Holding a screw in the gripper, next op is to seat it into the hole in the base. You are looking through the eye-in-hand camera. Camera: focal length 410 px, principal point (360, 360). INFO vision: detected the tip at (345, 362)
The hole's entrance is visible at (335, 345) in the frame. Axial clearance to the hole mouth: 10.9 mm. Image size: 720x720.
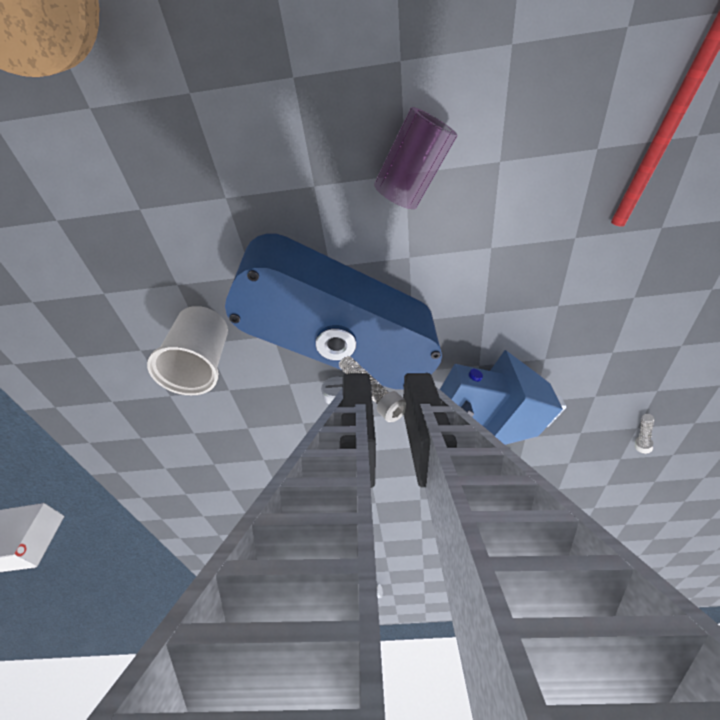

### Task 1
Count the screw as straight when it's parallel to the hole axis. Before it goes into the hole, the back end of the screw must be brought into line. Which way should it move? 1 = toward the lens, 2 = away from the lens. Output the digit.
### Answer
2
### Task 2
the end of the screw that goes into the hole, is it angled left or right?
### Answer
left
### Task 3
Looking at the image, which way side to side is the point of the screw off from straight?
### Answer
Left
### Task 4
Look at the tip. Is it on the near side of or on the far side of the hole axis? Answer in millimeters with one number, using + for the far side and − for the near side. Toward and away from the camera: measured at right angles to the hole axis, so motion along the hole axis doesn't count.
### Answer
-2
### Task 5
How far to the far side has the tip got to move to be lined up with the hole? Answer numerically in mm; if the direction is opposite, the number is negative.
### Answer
2
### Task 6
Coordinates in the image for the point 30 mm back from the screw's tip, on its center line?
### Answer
(395, 410)
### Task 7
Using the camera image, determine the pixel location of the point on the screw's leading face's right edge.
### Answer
(351, 359)
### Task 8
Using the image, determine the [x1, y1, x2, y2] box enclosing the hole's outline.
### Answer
[326, 338, 345, 352]
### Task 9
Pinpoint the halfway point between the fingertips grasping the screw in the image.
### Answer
(386, 393)
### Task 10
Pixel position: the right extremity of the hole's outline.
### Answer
(345, 346)
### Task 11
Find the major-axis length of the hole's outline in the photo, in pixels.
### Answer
18 px
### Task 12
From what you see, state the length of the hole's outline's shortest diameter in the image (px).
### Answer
14 px
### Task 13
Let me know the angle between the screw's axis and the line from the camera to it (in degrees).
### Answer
50.3 deg
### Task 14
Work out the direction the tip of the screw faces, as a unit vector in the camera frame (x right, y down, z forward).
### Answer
[-0.58, -0.53, 0.62]
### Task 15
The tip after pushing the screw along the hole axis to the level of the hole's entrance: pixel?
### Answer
(345, 343)
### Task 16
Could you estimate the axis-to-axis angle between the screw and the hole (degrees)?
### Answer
34.6 deg
